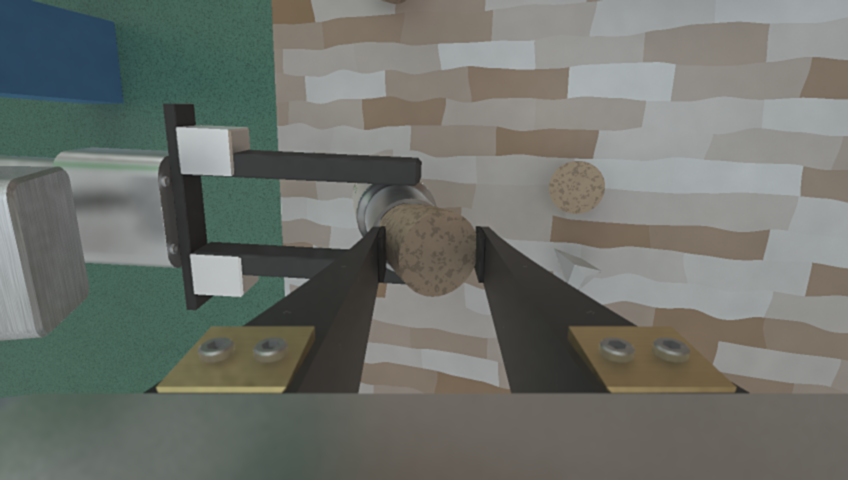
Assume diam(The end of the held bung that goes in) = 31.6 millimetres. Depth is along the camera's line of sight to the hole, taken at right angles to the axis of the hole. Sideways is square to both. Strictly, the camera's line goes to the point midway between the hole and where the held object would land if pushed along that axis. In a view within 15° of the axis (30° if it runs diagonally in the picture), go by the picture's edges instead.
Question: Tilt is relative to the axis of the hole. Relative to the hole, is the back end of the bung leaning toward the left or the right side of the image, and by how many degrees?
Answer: Toward the right side, 13 degrees

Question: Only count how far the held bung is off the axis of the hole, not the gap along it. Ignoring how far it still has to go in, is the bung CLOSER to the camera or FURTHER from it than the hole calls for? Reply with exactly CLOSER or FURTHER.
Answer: CLOSER

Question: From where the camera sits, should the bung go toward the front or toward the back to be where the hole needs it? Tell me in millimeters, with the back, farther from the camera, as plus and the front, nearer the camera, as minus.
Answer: +4 mm

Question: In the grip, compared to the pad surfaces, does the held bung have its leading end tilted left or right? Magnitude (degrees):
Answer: left, 25 degrees
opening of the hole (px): (409, 237)
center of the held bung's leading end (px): (405, 232)
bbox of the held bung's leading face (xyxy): [377, 203, 431, 261]
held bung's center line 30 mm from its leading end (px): (436, 252)
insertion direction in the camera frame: [-0.19, -0.28, 0.94]
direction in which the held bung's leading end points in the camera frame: [-0.43, -0.25, 0.87]
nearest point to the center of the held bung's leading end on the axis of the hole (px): (411, 239)
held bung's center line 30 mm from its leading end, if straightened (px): (418, 255)
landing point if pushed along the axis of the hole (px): (404, 230)
